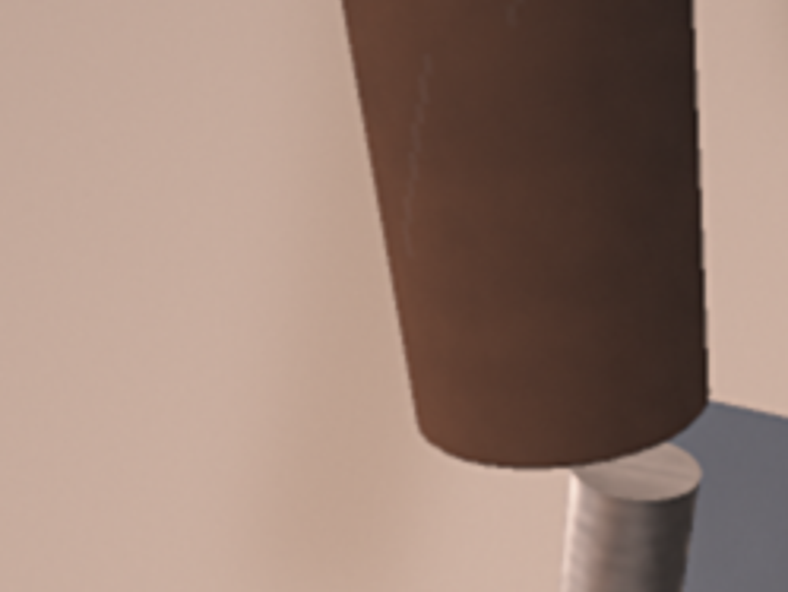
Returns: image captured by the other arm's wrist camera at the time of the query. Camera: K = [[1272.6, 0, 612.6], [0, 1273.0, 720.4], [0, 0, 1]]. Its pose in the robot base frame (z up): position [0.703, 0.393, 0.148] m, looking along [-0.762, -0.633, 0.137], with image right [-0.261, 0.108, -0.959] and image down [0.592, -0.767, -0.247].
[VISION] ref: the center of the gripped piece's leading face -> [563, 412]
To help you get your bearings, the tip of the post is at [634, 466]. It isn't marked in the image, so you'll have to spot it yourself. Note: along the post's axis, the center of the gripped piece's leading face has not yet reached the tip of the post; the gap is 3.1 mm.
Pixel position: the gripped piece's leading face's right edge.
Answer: [709, 402]
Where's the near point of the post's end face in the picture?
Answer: [633, 499]
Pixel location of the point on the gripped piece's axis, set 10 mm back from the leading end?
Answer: [533, 129]
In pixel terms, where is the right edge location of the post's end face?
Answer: [700, 472]
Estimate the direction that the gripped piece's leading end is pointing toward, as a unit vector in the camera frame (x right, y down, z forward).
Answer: [0.08, 0.82, 0.57]
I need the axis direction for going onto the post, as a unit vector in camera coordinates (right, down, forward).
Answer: [-0.09, 0.77, 0.63]
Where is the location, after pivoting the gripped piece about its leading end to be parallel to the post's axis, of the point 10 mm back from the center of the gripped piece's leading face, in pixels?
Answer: [583, 135]
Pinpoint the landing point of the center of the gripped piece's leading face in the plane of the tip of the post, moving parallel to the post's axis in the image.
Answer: [558, 483]
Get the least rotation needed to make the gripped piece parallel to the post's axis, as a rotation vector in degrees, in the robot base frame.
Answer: [-11, 0, -1]
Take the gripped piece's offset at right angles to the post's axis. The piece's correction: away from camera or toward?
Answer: Away from the camera.
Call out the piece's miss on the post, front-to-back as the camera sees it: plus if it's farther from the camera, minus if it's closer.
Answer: -2.0 mm
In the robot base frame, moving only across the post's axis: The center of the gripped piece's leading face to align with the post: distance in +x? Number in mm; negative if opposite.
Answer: -2.6
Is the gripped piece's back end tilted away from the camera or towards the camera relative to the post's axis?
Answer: Away
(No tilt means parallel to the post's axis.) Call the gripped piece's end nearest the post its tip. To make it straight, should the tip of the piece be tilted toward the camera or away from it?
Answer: The tip should be tilted 4° away from the camera.
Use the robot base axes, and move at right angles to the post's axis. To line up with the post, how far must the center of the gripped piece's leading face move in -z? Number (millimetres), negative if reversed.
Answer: 2.5
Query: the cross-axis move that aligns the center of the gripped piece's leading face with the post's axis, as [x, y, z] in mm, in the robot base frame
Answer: [-2.6, 0.0, -2.5]
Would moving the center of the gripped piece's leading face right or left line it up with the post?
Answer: Right
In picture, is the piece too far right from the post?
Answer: No
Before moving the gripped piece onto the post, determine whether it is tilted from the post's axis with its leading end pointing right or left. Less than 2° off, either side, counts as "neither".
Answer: Right
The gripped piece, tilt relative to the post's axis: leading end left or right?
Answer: Right
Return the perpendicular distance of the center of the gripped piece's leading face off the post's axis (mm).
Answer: 3.6 mm
